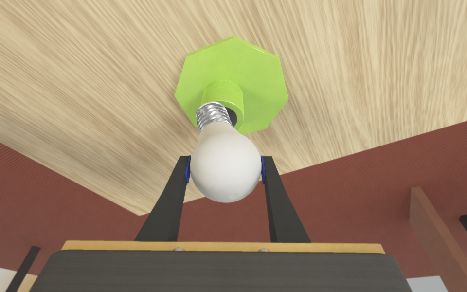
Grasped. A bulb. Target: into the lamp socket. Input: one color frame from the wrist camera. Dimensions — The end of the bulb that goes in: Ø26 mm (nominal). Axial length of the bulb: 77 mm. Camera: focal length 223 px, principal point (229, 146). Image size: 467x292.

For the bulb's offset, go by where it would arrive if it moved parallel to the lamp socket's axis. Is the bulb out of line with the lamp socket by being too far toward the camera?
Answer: Yes
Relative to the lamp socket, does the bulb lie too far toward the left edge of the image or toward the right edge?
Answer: It lies too far toward the left edge.
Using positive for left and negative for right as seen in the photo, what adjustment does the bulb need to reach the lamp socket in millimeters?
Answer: -8.8 mm
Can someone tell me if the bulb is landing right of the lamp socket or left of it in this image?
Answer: It's landing left of it.
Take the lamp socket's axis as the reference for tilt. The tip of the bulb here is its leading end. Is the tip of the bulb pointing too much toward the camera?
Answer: No
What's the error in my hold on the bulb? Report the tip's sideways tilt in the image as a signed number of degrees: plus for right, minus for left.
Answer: -14°
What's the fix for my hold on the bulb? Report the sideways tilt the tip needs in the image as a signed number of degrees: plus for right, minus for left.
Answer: 14°
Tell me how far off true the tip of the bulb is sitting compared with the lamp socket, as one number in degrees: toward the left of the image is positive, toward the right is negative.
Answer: 14°
